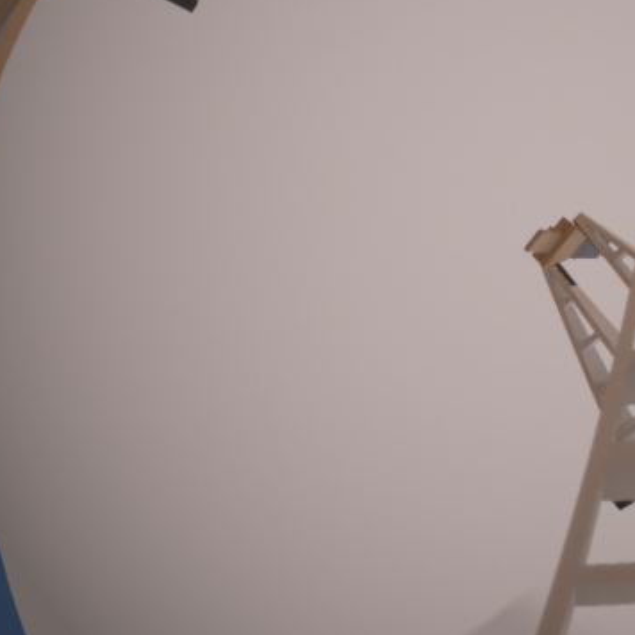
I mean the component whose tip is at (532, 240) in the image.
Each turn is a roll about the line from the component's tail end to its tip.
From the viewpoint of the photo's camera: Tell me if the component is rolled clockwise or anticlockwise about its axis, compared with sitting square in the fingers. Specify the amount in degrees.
Anticlockwise, 6 deg

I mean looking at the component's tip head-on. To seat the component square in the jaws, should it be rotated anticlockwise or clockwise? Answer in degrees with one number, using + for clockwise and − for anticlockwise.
6

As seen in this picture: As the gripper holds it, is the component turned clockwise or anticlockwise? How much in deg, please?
Anticlockwise, 6 deg
